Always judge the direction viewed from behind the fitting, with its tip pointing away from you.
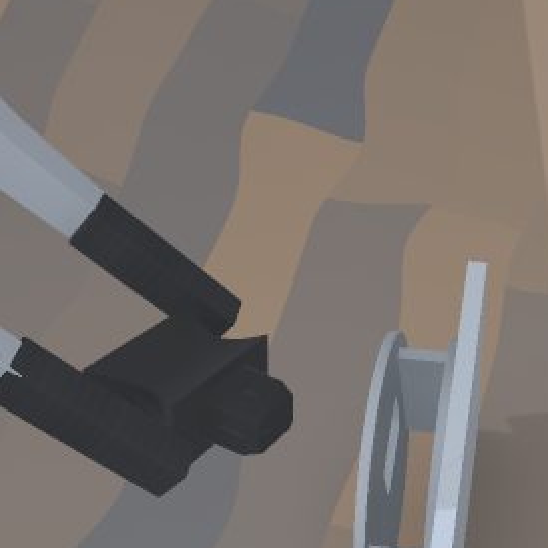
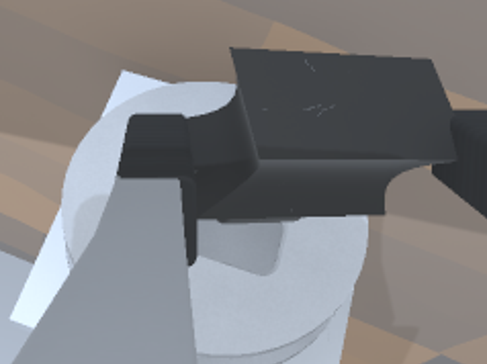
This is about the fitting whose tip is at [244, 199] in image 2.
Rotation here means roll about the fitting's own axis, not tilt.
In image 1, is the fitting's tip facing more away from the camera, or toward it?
Toward

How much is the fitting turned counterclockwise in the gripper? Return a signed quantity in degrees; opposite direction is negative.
10.4
